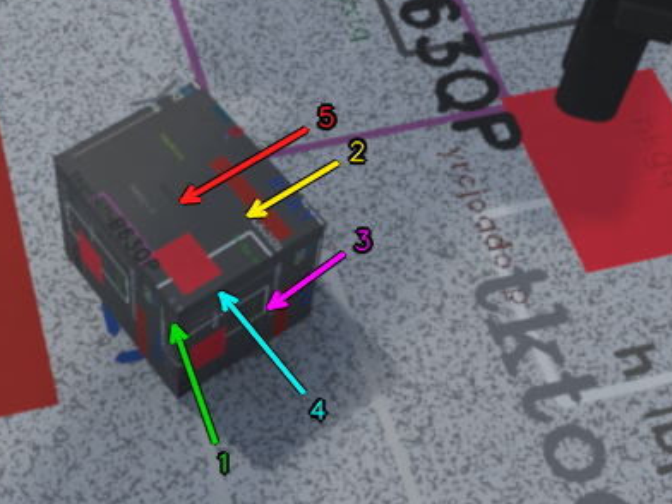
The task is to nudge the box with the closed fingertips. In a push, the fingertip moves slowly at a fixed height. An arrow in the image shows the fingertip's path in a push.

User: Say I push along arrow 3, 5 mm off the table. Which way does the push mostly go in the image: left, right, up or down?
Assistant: left

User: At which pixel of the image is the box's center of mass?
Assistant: (186, 239)

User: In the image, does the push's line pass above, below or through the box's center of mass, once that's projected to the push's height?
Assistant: Below it

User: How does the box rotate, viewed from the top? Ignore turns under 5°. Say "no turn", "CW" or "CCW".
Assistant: CW
